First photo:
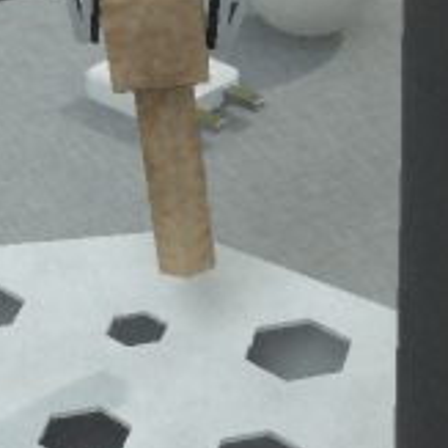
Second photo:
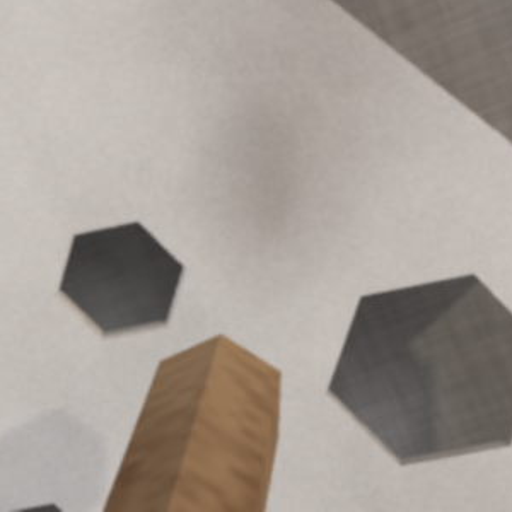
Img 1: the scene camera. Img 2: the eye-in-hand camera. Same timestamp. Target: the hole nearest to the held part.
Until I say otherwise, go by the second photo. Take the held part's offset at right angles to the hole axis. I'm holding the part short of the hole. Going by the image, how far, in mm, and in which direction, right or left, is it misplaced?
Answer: 15.4 mm, right
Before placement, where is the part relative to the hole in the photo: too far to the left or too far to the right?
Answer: It's too far to the right.
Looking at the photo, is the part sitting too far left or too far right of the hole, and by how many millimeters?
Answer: Too far right, 15.4 mm
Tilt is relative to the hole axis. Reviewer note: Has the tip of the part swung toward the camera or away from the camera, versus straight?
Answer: The tip has swung 2° away from the camera.
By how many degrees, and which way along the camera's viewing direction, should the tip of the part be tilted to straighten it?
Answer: 2° toward the camera
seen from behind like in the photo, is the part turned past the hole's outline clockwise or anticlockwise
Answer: anticlockwise
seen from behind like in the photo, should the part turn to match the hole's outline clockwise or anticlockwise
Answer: clockwise
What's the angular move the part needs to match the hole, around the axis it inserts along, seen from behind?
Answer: 15 degrees clockwise
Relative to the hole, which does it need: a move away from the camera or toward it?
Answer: toward
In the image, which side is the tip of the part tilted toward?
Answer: Right
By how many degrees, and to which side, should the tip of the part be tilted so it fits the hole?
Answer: 6° to the left
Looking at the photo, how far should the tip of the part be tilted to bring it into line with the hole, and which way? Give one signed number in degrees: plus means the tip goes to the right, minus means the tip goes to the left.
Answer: -6°
